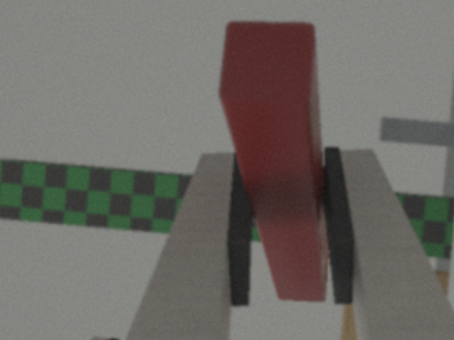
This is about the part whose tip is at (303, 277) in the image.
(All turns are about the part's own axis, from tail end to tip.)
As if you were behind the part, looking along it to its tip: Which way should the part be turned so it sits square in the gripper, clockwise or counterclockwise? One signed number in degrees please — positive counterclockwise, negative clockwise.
+5.5
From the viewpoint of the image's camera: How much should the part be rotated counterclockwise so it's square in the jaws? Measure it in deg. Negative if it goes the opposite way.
+5.5
